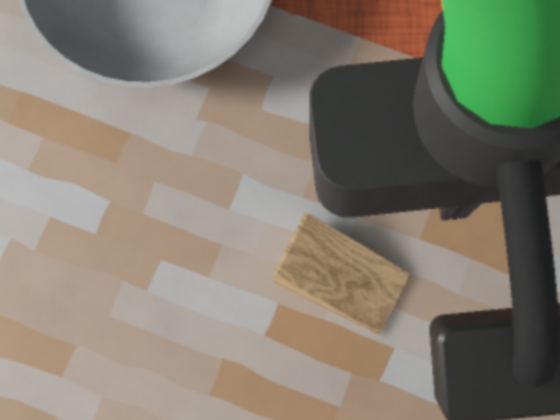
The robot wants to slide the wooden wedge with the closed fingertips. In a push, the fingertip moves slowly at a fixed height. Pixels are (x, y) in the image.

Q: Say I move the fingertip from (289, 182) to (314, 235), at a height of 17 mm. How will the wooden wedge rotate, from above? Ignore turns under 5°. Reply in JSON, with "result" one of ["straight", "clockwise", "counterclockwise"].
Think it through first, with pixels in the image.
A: In the image, it goes mostly down.
The center of mass is at (328, 268).
The push's line passes through the center of mass.
Pushing down, through the center of mass, slides it with almost no turn.
Answer: {"result": "straight"}
